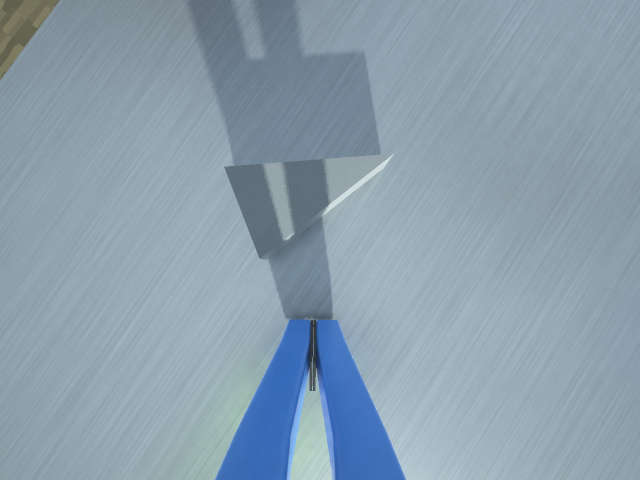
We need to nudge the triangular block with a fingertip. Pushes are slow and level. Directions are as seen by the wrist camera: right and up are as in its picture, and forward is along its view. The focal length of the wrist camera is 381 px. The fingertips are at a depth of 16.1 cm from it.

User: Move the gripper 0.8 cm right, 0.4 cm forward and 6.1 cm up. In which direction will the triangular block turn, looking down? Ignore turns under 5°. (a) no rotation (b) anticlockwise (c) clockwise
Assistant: b
